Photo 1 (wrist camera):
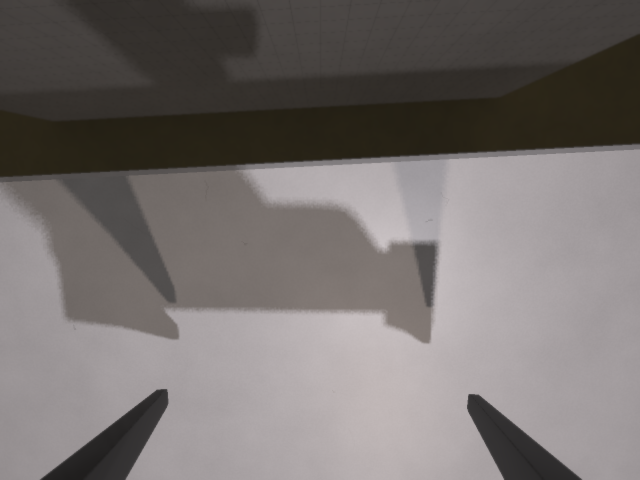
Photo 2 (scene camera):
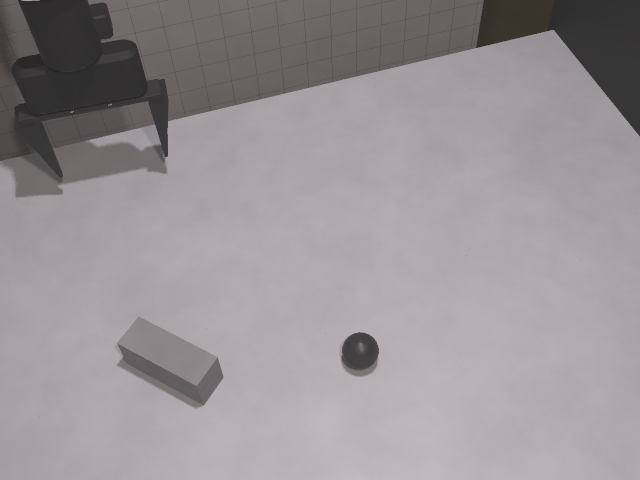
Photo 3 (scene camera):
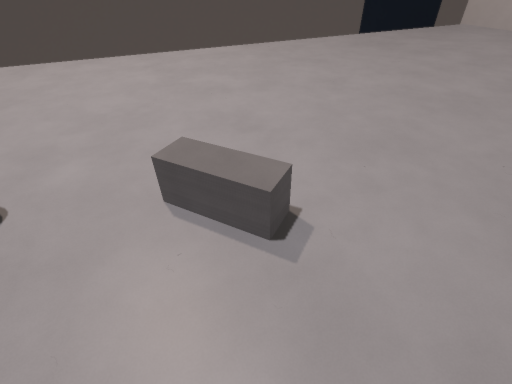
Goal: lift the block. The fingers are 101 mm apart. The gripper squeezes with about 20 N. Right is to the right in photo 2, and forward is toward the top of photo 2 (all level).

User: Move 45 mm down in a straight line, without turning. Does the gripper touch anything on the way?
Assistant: Yes.
